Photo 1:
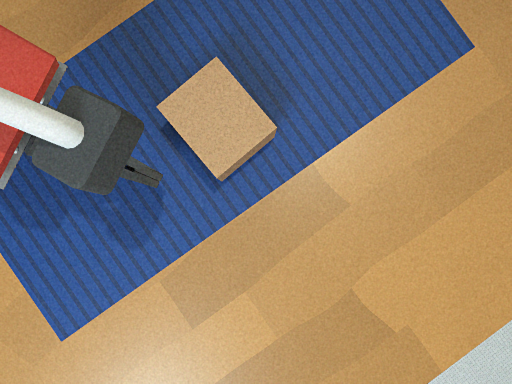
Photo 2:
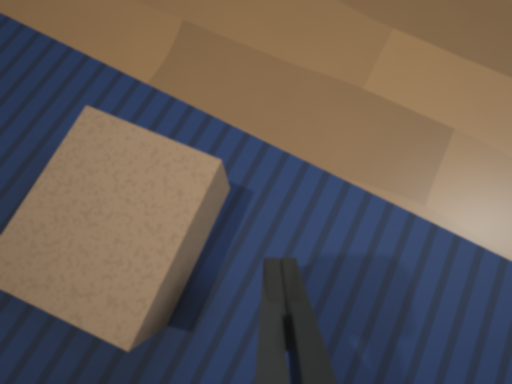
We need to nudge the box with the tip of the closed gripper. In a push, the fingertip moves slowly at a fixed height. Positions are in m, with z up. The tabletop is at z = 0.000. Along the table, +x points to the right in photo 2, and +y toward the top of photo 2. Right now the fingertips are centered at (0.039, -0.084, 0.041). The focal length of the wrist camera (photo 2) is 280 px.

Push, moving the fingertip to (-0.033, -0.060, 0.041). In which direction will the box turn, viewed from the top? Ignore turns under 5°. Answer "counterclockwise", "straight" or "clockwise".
straight

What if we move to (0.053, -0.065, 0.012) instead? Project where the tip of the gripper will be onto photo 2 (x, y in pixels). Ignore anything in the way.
(301, 235)
